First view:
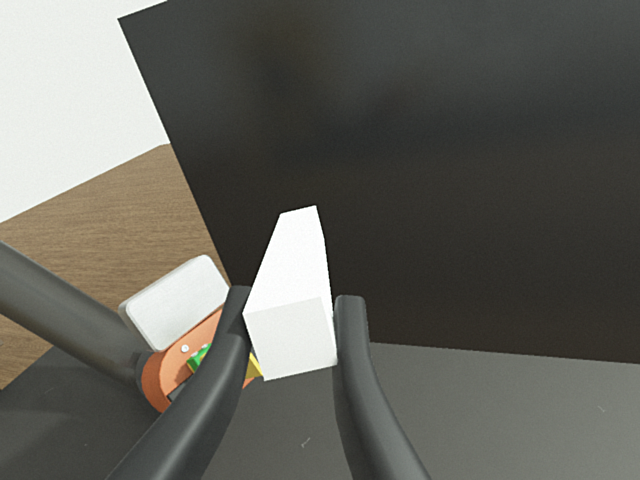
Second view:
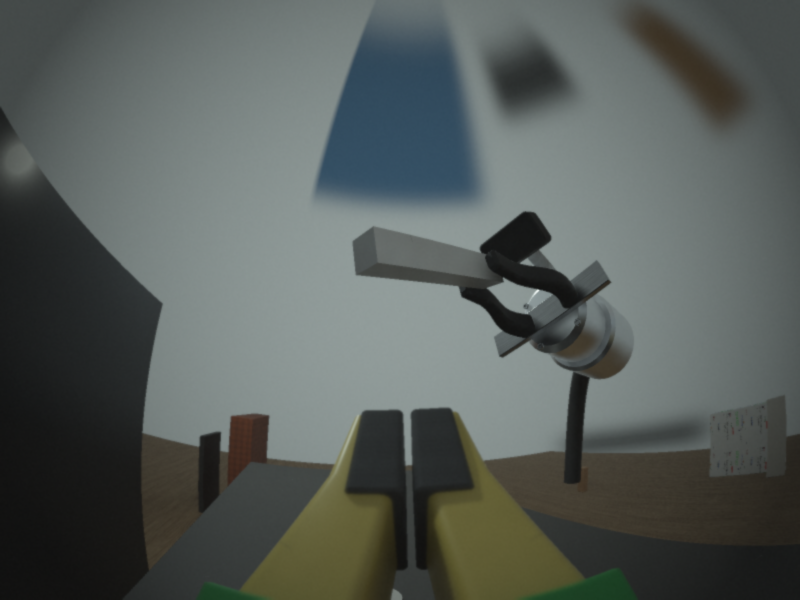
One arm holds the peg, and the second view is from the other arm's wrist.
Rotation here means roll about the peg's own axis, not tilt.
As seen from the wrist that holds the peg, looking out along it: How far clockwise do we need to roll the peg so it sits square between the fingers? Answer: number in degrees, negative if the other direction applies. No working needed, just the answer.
19
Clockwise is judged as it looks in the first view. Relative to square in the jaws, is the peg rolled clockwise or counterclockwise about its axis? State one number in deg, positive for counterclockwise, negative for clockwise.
19
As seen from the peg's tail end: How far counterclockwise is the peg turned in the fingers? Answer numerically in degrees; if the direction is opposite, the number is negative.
19
